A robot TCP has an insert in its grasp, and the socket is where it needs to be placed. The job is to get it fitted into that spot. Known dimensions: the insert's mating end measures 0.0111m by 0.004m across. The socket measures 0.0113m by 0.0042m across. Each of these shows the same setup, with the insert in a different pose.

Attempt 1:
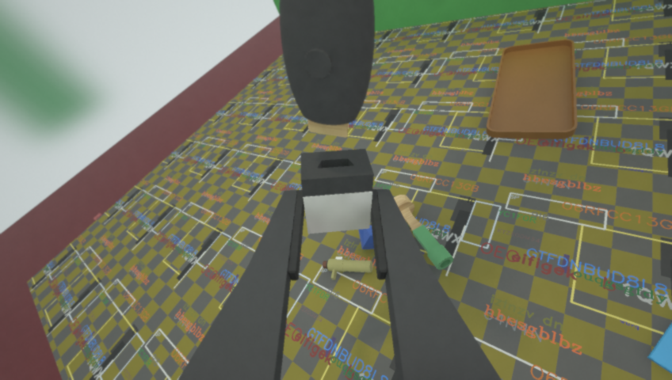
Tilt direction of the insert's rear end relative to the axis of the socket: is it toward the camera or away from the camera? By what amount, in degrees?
Toward, 9°
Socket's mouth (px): x=335, y=163

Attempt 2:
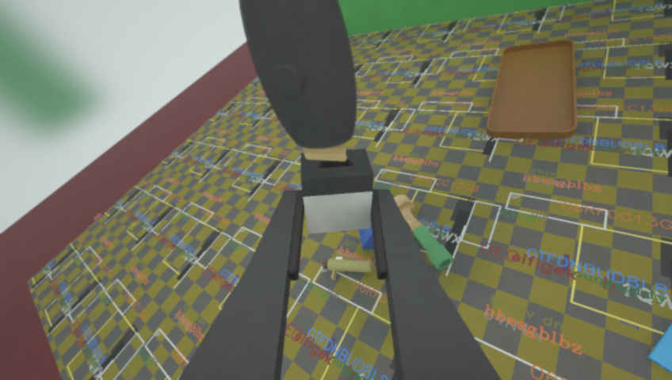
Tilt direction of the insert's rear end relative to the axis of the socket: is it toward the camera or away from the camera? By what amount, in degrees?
Toward, 1°
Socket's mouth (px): x=335, y=163

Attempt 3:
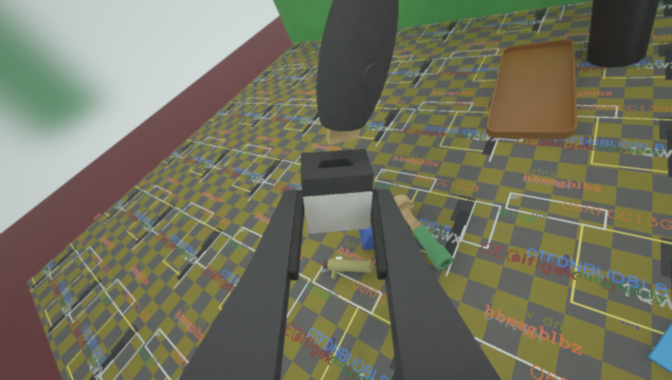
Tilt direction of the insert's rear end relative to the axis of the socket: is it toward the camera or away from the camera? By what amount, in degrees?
Toward, 2°
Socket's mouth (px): x=335, y=163

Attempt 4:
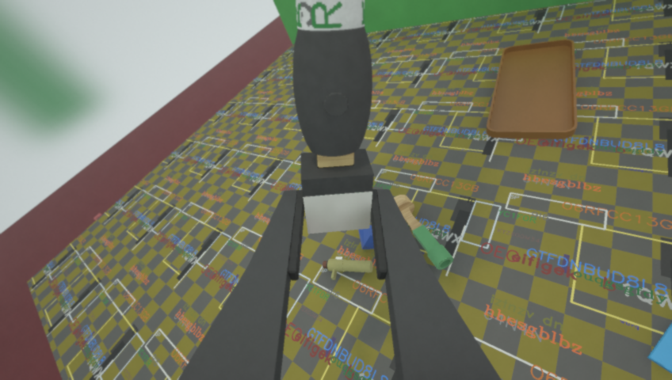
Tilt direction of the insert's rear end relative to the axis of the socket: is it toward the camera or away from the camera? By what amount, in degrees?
0°
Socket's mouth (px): x=335, y=163

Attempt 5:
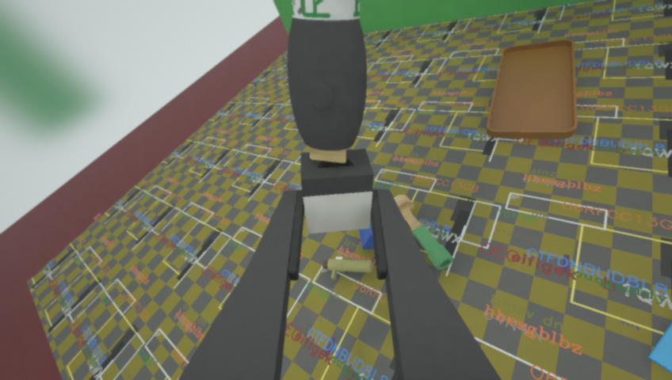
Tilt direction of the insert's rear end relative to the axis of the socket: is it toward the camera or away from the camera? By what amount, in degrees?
Away, 1°
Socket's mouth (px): x=335, y=163

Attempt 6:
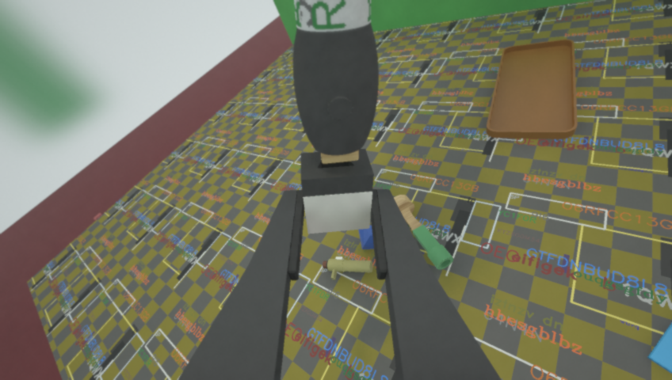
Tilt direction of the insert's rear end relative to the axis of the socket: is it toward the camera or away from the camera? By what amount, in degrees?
Toward, 9°
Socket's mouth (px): x=335, y=163

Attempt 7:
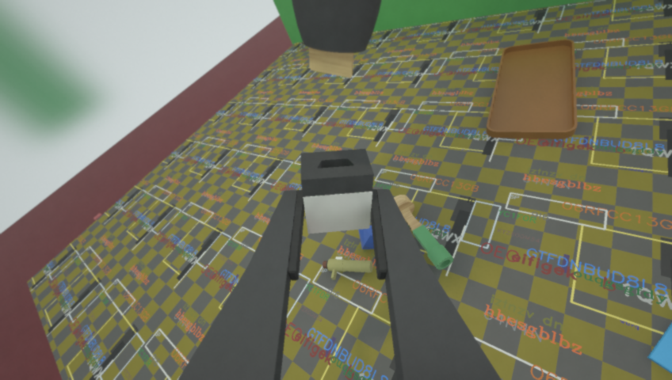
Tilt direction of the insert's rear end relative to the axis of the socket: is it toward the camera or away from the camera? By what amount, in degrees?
Toward, 1°
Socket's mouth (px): x=335, y=163

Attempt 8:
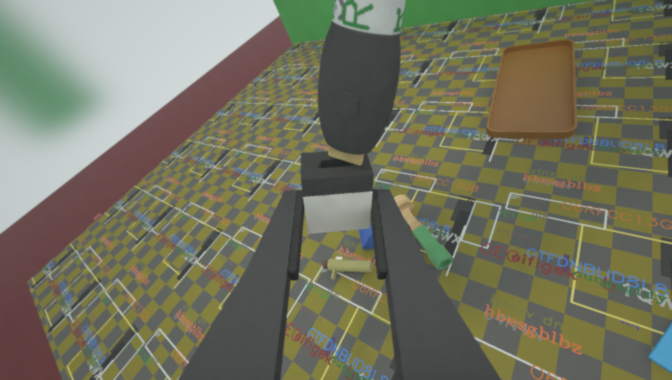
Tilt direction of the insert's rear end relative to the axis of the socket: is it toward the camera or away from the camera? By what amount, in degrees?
Toward, 6°
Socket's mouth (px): x=335, y=163
